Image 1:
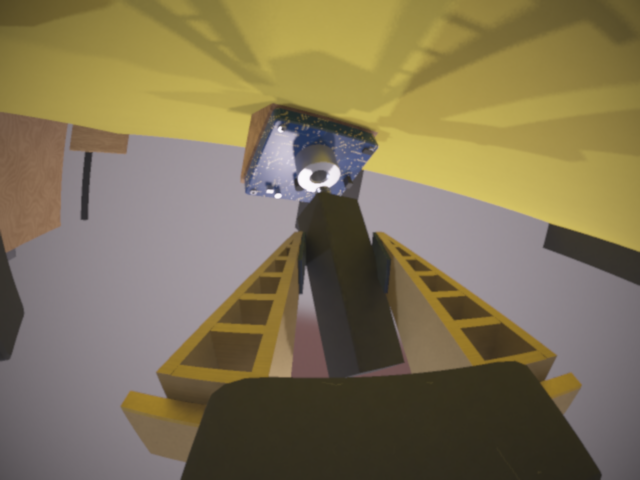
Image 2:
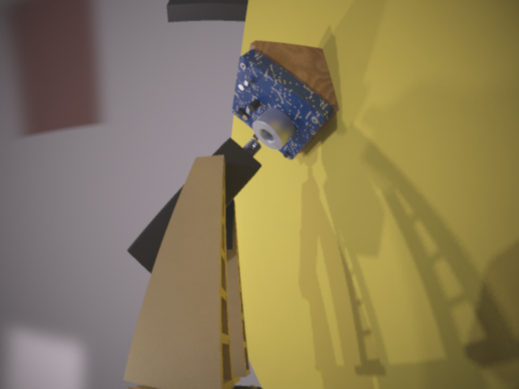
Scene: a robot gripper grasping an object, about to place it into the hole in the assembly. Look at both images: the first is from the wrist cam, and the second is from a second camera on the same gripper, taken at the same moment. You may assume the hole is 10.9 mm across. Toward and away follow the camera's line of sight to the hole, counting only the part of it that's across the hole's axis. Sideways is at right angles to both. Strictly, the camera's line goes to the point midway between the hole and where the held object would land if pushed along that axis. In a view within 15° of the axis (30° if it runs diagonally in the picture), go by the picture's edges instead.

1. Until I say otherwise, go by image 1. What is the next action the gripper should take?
Shift the object 2.0 mm to the near side. Then push it straight in.
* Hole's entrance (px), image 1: (319, 177)
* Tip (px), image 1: (322, 190)
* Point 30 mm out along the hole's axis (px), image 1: (329, 217)
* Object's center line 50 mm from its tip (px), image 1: (341, 265)
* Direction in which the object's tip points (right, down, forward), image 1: [-0.19, -0.86, 0.48]
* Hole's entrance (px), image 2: (266, 136)
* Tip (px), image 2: (256, 143)
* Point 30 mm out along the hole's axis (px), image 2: (238, 165)
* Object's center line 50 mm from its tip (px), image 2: (206, 197)
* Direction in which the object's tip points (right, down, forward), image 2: [0.63, -0.73, 0.27]
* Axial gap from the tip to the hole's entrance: 9.0 mm
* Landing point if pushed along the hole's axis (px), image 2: (264, 135)
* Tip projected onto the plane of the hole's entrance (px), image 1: (319, 179)
